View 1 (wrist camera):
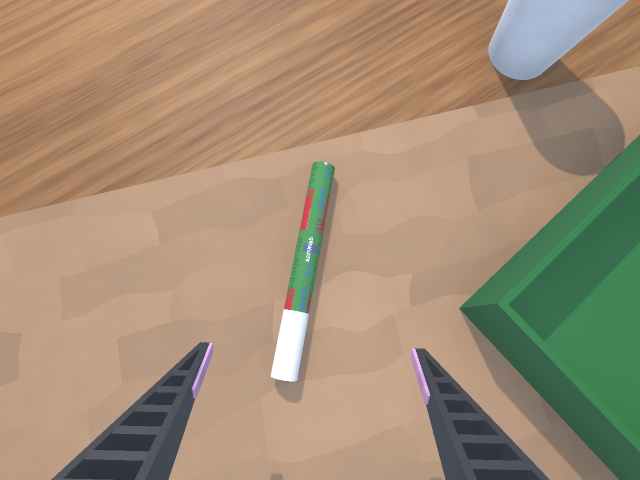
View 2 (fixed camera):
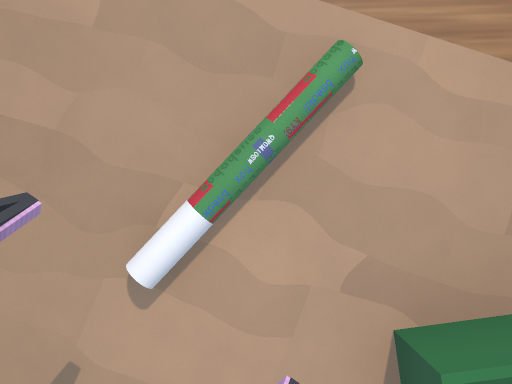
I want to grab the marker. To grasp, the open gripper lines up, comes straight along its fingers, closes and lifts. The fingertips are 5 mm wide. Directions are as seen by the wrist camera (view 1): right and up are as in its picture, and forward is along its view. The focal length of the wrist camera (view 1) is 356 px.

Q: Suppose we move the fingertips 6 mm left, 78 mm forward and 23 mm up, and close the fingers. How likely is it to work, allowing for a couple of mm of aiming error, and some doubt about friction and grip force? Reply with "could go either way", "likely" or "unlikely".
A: likely

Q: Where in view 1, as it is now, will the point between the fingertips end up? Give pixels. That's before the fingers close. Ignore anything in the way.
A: (305, 277)

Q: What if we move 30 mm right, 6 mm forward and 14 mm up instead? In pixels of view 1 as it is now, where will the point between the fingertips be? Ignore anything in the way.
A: (380, 314)

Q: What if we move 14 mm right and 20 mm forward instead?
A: (341, 336)

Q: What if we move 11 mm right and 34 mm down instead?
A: (339, 429)

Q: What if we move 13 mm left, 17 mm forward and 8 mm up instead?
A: (284, 322)
